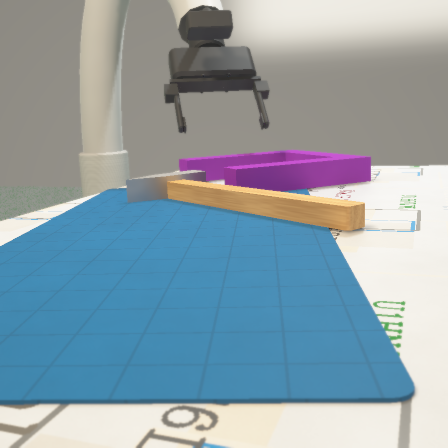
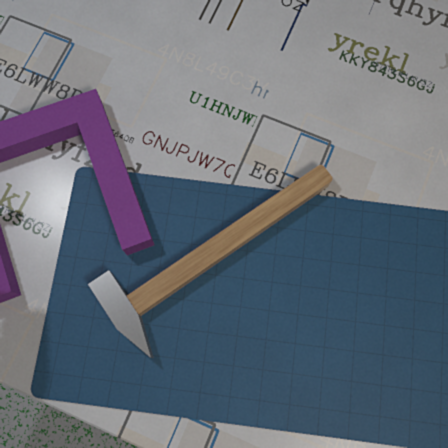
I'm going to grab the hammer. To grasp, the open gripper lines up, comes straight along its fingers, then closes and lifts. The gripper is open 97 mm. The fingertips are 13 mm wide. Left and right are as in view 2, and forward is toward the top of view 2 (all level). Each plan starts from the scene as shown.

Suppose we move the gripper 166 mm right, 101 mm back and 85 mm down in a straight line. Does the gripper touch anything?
Yes

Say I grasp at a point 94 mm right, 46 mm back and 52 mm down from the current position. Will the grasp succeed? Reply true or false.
false

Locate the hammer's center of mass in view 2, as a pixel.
[138, 299]

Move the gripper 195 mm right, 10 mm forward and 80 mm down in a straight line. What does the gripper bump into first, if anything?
The hammer

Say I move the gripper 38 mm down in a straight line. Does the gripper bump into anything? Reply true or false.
true
